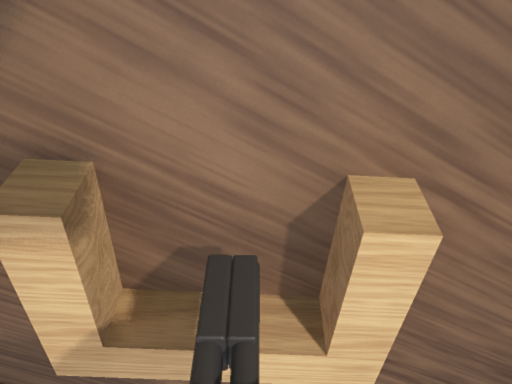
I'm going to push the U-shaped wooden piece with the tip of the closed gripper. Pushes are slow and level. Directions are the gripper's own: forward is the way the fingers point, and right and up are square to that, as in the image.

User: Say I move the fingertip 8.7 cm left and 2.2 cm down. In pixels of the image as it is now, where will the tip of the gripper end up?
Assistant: (17, 307)

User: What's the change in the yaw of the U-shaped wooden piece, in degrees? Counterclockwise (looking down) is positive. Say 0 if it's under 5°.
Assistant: 12

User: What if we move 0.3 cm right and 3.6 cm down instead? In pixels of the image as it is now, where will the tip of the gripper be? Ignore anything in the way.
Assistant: (245, 330)
